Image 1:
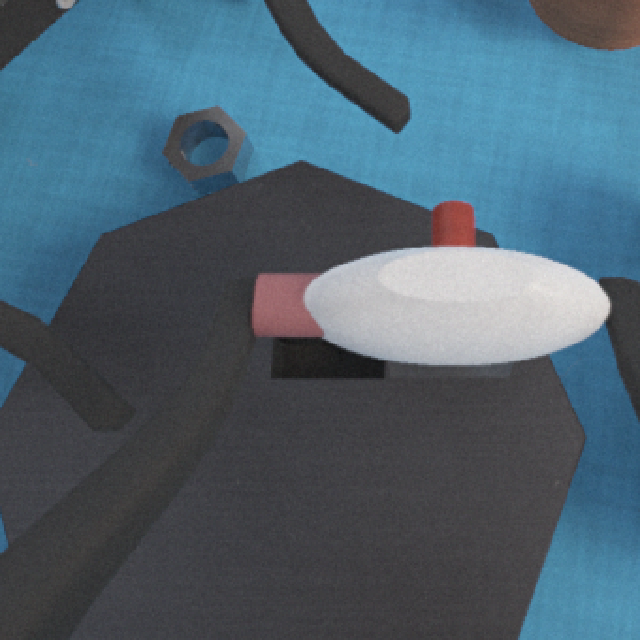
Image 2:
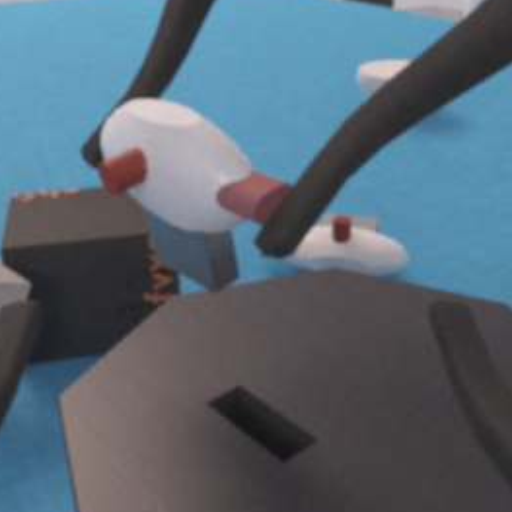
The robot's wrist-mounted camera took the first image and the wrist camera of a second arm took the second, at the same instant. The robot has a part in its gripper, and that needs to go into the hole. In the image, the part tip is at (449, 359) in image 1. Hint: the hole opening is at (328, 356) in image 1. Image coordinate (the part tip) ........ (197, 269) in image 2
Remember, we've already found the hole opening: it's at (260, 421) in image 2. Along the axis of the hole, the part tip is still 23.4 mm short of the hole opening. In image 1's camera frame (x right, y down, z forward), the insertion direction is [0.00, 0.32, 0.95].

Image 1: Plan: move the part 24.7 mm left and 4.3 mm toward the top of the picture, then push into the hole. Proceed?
No. Tilt the part's back end 9° toward the bottom of the picture, pivoting on its bottom. Then make that move, and push it straight in.
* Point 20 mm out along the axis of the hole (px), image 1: (314, 339)
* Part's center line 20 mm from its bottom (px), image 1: (452, 319)
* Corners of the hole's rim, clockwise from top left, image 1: (273, 334), (385, 334), (384, 379), (270, 379)
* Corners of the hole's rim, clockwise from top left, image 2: (205, 403), (239, 384), (318, 440), (283, 463)
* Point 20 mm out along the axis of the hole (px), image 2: (259, 338)
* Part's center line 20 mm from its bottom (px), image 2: (179, 187)
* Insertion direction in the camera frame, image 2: [0.02, 0.89, 0.46]
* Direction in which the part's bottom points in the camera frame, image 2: [0.15, 0.83, 0.54]
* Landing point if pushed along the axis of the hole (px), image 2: (201, 359)
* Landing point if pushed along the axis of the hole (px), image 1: (446, 377)
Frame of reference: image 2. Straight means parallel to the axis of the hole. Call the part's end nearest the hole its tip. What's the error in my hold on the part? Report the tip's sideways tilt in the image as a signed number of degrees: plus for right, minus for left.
8°
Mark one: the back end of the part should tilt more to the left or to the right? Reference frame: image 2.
right
